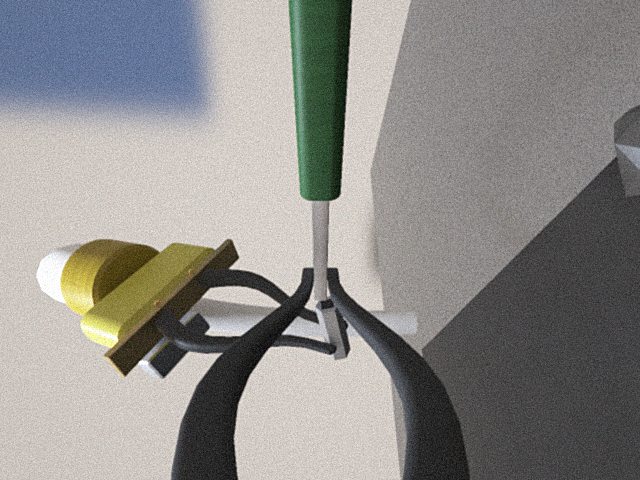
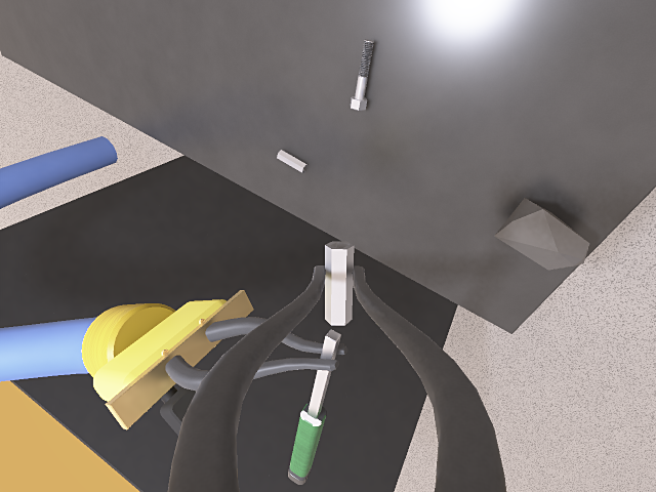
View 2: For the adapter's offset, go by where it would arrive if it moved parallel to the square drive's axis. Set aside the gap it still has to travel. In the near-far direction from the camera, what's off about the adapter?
It's too far from the camera.

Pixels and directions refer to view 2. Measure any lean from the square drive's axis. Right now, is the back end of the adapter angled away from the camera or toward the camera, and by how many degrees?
Away from the camera, 15 degrees

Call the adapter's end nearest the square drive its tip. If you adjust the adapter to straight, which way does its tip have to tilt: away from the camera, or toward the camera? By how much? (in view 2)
Away from the camera, 15 degrees

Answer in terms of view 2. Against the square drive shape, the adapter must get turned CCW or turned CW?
CCW

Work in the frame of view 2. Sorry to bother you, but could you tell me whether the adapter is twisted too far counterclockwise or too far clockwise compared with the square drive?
Clockwise

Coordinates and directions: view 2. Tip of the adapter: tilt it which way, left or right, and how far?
12° to the left

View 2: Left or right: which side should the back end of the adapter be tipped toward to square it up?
Right
